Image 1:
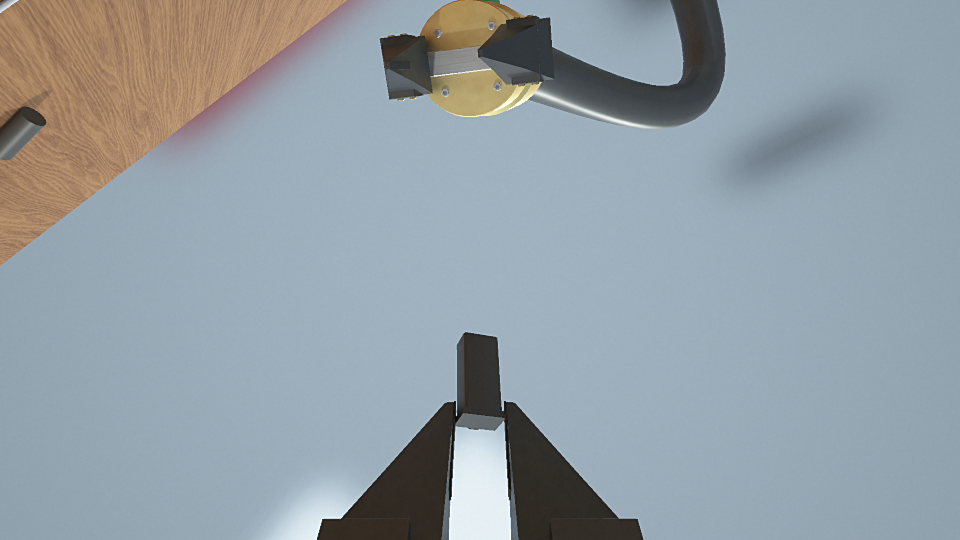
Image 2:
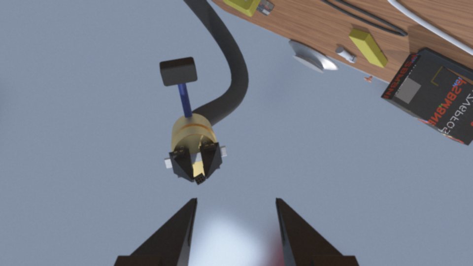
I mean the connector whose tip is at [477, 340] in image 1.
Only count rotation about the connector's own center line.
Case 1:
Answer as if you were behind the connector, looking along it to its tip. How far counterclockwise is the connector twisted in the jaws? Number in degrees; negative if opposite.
-19.1

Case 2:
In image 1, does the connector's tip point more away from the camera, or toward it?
Away

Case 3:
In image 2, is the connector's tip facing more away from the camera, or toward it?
Toward
